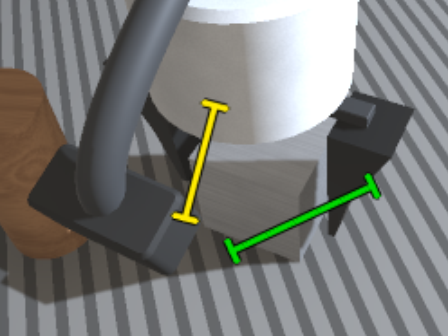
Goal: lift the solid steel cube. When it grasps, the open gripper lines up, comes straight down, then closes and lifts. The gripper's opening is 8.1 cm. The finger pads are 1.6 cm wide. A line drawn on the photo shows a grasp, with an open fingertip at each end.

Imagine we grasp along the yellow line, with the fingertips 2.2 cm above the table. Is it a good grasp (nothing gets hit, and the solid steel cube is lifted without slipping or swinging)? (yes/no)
no
